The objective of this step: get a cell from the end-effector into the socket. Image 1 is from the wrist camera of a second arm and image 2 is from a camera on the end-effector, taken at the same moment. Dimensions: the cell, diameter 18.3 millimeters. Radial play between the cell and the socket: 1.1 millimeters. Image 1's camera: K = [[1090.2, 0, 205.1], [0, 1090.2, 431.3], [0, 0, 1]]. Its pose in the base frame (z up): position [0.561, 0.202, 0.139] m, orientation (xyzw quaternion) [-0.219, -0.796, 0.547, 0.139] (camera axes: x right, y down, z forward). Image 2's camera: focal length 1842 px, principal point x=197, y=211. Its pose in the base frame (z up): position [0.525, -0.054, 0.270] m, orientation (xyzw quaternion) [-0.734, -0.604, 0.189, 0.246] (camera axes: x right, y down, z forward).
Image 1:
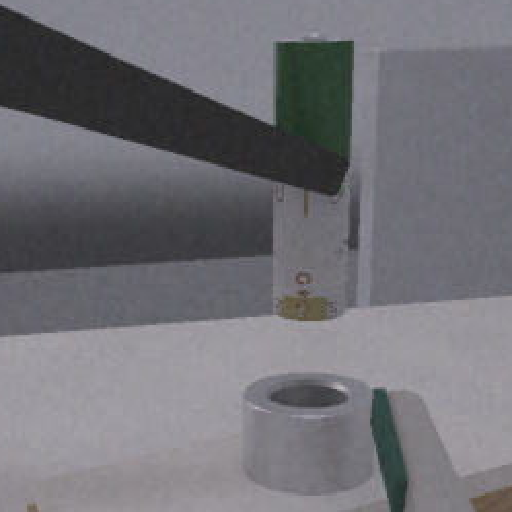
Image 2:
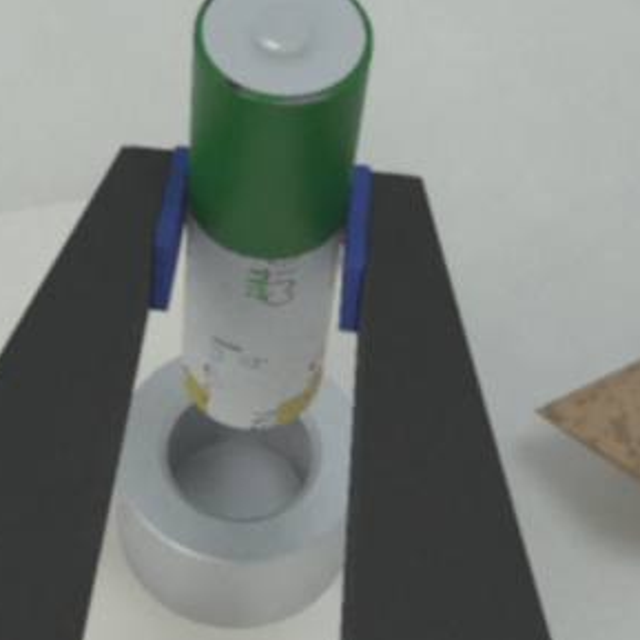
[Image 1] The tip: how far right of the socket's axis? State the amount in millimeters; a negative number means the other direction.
0
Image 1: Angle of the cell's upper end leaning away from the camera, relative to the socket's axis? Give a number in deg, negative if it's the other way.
0
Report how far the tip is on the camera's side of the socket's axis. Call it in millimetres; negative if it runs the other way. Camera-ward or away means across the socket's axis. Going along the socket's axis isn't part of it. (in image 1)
1
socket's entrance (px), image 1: x=309, y=393
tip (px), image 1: x=309, y=311
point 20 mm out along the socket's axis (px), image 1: x=310, y=319
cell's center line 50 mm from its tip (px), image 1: x=313, y=107
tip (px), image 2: x=251, y=368
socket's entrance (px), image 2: x=240, y=448
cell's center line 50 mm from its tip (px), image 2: x=274, y=125
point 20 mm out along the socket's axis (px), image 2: x=246, y=373
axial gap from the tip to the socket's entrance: 22 mm
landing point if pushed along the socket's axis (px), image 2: x=244, y=451
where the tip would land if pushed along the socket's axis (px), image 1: x=307, y=394
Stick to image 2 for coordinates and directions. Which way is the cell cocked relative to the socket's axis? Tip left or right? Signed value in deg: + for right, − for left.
0
